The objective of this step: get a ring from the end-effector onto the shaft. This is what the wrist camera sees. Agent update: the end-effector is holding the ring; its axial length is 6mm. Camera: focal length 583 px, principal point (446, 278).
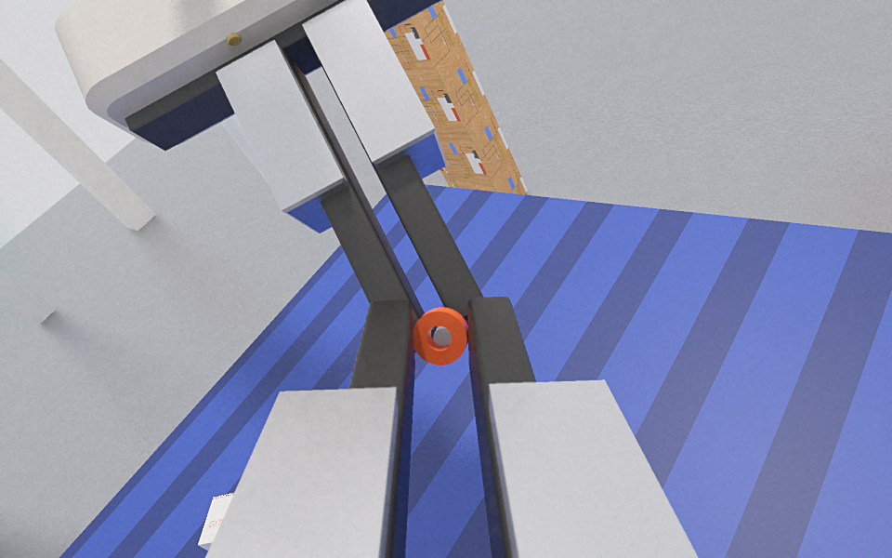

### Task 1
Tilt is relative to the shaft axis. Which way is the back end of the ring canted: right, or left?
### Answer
It's canted left.

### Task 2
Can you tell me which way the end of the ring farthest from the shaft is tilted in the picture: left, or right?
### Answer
Left

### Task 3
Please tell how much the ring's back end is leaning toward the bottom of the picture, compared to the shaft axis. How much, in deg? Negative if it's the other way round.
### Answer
6

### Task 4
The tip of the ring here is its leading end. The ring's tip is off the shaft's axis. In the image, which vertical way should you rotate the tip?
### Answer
Down

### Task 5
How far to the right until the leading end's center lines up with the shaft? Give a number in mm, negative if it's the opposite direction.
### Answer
0.1

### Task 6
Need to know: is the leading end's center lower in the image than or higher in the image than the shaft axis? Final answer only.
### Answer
higher

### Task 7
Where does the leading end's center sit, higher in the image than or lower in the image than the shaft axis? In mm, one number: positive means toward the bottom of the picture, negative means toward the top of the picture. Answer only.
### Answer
-1.5
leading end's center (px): (442, 333)
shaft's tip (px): (443, 338)
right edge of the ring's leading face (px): (469, 334)
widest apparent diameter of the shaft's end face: 20 px
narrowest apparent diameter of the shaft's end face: 20 px
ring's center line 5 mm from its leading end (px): (440, 337)
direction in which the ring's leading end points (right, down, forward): [0.16, -0.13, 0.98]
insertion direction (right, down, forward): [0.04, -0.02, 1.00]

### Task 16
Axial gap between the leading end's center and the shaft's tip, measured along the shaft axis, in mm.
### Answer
Hard to tell from nearly end-on: probably 0 to 11 mm. A side view would settle it.
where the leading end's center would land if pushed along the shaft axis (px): (443, 333)
